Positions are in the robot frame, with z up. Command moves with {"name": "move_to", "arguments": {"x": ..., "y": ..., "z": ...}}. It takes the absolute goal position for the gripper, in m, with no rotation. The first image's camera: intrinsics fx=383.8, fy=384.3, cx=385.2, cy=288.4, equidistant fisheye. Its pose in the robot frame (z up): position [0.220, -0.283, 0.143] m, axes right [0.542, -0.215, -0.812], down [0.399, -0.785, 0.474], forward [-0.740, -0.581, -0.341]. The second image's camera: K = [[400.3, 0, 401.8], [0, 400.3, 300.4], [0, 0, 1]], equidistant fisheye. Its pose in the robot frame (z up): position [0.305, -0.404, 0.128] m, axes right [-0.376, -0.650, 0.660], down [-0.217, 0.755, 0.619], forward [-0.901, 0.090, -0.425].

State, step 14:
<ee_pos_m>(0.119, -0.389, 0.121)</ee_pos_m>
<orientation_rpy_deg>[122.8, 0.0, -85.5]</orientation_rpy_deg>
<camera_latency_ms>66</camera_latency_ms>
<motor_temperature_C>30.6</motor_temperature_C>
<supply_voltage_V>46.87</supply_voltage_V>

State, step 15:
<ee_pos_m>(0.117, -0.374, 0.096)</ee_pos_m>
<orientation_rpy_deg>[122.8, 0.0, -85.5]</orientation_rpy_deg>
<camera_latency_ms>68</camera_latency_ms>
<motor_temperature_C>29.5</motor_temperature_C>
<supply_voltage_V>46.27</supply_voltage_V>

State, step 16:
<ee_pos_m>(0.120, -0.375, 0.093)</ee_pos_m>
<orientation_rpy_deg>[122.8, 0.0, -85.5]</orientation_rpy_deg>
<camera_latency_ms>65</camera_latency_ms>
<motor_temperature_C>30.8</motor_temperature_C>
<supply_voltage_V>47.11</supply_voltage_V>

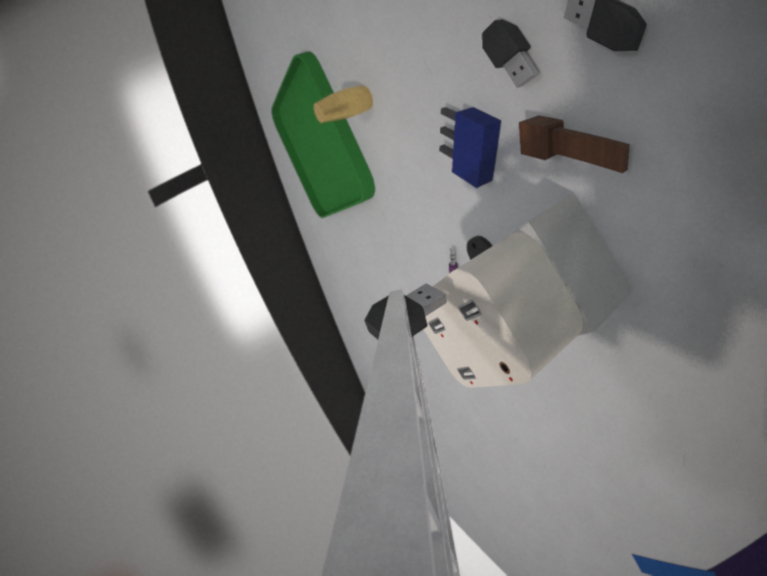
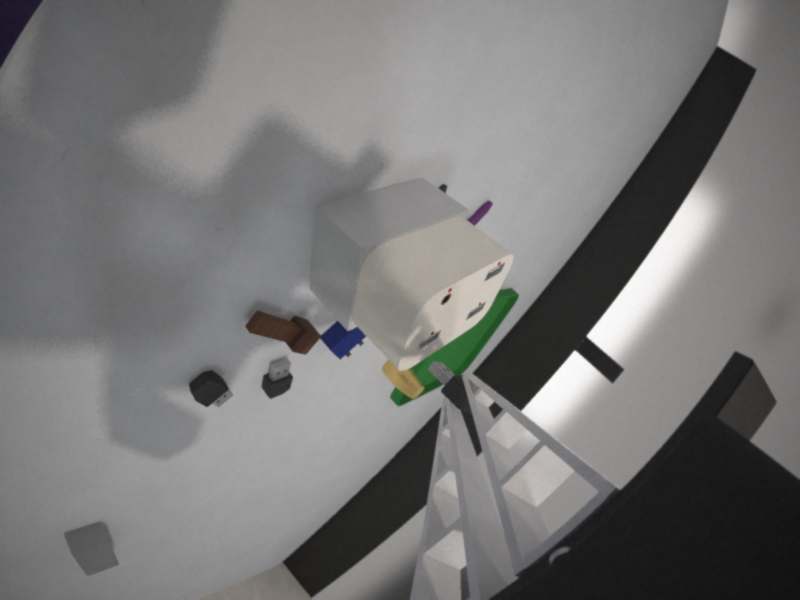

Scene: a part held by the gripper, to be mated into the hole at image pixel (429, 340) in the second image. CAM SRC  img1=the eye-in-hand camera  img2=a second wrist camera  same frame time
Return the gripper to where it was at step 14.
{"name": "move_to", "arguments": {"x": 0.119, "y": -0.389, "z": 0.121}}
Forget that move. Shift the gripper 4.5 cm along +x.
{"name": "move_to", "arguments": {"x": 0.165, "y": -0.375, "z": 0.093}}
